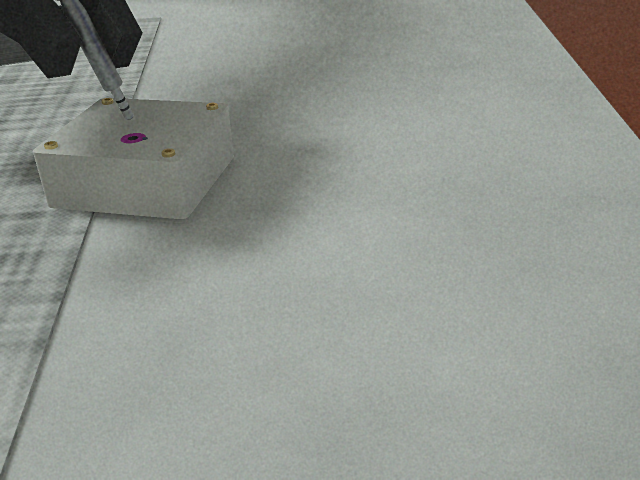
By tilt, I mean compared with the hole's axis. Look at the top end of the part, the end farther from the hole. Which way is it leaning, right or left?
Left

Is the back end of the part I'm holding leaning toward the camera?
Yes.

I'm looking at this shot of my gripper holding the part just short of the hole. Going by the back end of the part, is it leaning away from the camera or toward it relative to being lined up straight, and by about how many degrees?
Toward the camera, 8°

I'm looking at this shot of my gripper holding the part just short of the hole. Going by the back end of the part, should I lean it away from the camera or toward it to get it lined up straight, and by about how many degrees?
Away from the camera, 8°
